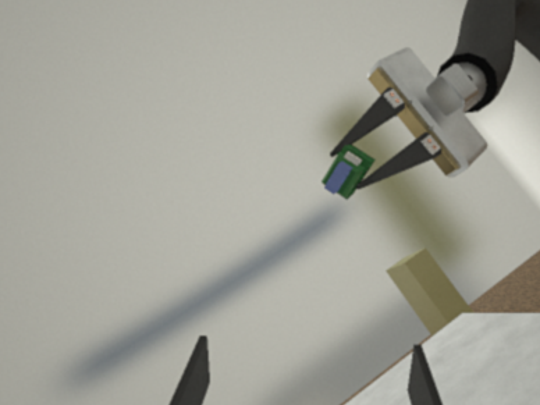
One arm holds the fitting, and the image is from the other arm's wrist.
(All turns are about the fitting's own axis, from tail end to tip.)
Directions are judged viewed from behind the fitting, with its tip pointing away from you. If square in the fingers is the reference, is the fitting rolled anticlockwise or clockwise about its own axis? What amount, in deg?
clockwise, 19°
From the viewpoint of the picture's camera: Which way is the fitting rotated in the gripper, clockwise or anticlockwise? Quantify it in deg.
anticlockwise, 19°
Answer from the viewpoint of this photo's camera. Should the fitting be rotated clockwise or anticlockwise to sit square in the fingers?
clockwise
